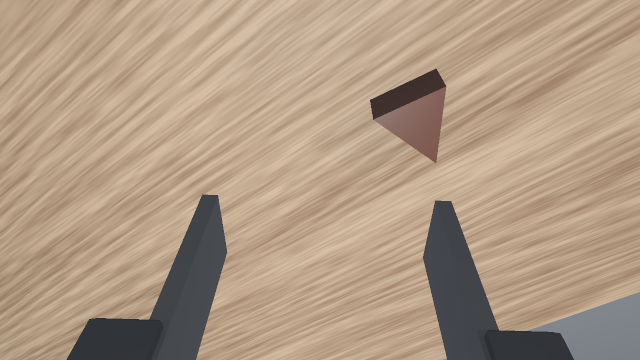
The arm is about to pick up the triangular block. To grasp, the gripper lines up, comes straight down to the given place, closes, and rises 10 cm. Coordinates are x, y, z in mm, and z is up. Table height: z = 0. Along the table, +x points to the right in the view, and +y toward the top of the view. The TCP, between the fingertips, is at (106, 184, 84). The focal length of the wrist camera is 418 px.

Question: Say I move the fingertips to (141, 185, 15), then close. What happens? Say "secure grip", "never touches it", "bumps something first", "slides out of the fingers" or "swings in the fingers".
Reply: secure grip
